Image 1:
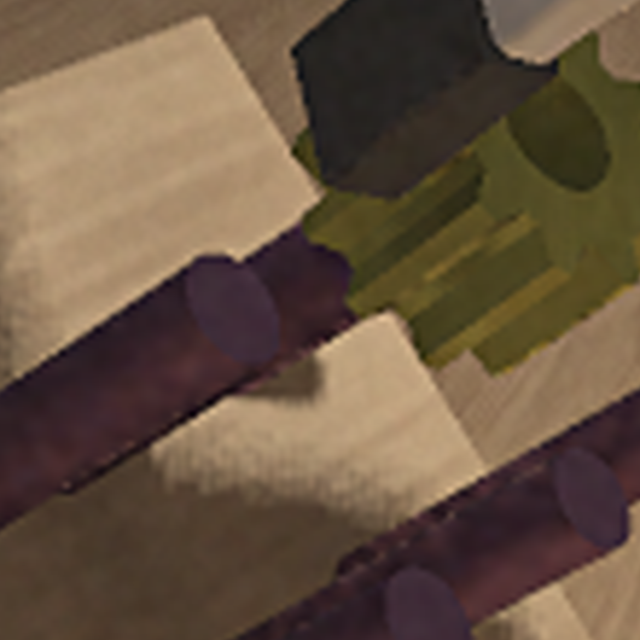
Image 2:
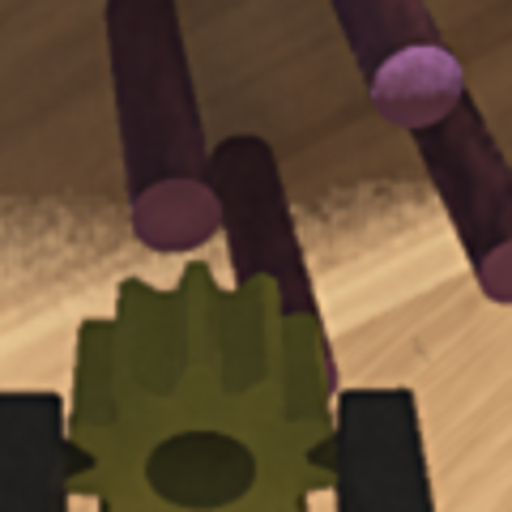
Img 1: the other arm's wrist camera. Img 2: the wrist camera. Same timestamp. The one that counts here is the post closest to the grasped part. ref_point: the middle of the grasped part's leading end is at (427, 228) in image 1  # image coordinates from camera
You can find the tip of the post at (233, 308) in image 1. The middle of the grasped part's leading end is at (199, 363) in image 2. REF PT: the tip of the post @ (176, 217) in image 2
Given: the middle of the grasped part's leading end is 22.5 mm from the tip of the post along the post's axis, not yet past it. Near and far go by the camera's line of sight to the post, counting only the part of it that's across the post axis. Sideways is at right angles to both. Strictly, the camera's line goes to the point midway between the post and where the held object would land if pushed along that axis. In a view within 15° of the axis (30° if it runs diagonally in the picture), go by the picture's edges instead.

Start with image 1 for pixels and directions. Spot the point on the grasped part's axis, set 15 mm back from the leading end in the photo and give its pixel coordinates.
(545, 138)
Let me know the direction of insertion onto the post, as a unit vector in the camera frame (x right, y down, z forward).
[-0.74, 0.40, 0.54]
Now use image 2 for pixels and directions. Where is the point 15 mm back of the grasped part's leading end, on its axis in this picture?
(200, 460)
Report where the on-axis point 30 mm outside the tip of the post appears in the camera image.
(206, 383)
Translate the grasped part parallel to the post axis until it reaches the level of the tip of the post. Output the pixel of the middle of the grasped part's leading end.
(177, 242)
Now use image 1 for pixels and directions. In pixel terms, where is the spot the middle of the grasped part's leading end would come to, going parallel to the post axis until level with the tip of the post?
(243, 346)
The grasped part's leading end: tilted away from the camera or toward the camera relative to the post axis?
Away
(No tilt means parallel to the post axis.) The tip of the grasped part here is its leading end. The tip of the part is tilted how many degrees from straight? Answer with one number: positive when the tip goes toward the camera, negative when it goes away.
-5°
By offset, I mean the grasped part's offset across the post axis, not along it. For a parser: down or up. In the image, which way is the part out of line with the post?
down
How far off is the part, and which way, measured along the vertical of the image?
3 mm toward the bottom
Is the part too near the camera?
Yes
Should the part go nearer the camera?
No
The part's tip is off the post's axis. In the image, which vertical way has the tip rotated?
Down
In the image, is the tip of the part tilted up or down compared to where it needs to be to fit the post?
down
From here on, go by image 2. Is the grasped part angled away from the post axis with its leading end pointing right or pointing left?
Right
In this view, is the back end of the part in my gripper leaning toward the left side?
Yes
